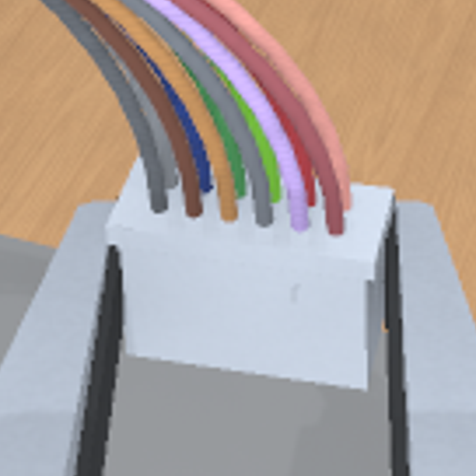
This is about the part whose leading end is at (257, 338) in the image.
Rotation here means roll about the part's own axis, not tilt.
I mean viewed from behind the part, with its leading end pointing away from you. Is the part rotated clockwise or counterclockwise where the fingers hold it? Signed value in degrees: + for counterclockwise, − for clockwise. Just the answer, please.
-11.7

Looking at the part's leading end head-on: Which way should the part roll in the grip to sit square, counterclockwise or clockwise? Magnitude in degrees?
Clockwise, 11.7°
